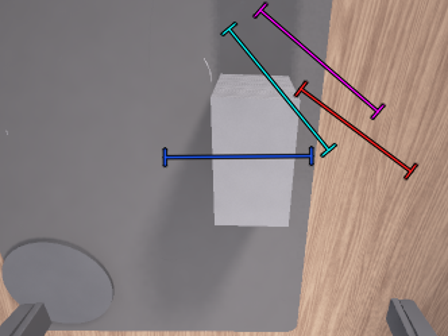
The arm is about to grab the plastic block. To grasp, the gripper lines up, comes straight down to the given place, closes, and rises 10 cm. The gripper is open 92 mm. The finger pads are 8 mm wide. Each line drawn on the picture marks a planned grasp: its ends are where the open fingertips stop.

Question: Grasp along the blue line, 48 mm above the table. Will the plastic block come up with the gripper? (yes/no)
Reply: yes
